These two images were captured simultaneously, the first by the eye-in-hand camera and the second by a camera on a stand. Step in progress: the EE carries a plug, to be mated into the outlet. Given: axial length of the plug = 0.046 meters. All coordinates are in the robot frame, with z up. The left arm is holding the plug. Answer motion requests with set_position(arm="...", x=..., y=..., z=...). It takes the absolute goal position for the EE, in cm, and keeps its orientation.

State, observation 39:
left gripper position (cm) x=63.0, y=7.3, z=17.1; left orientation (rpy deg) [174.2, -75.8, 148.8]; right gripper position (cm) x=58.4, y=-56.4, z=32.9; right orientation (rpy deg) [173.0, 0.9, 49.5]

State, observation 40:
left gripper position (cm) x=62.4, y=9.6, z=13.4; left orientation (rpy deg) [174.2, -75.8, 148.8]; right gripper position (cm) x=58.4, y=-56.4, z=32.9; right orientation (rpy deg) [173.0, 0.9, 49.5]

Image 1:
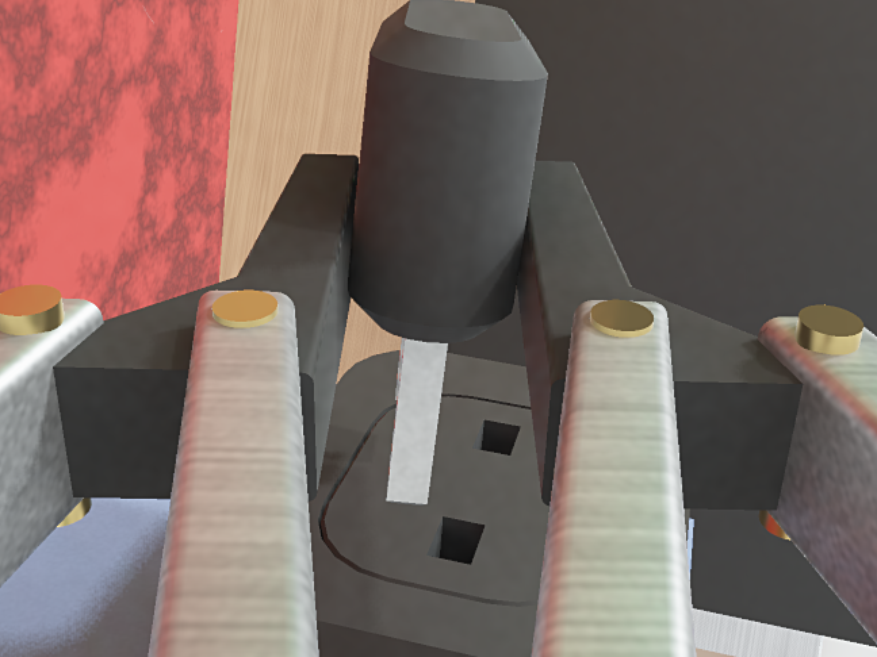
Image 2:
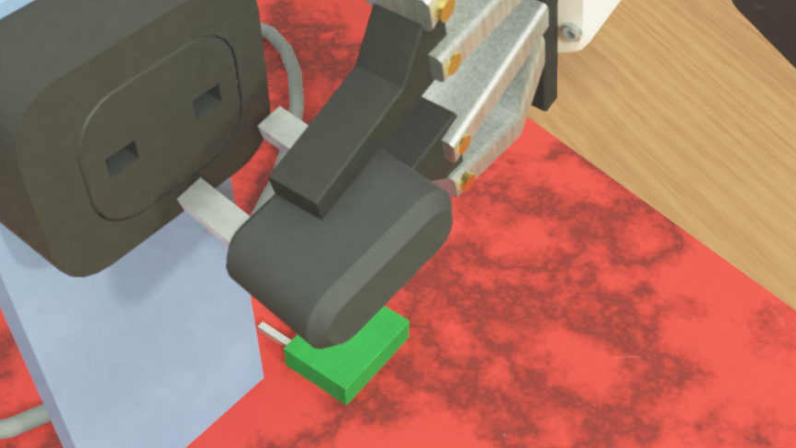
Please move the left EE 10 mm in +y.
set_position(arm="left", x=62.4, y=10.6, z=13.4)

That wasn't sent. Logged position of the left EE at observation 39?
x=63.0, y=7.3, z=17.1
